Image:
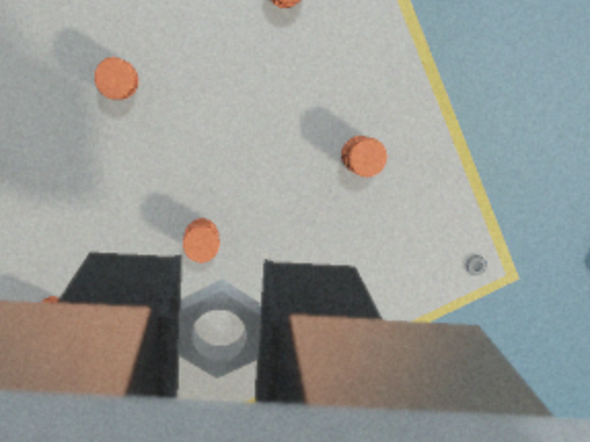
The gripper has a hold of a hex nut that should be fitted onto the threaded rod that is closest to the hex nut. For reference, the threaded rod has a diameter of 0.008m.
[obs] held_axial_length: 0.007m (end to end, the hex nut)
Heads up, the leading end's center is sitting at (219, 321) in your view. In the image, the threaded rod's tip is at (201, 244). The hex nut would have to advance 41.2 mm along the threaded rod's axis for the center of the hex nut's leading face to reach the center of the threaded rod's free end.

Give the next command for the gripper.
Tilt the hex nut's rear end 4 degrees up in the image, pivoting on its leading end. Shift the hex nut 3.7 mm left and 5.7 mm up in the image. Then push it straight on.
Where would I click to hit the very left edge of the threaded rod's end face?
(182, 244)
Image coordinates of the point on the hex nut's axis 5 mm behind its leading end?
(219, 331)
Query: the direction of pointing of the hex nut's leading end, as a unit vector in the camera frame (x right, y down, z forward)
[0.00, -0.41, 0.91]
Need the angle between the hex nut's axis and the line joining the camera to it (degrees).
19
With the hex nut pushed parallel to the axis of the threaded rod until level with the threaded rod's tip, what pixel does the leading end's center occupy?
(218, 271)
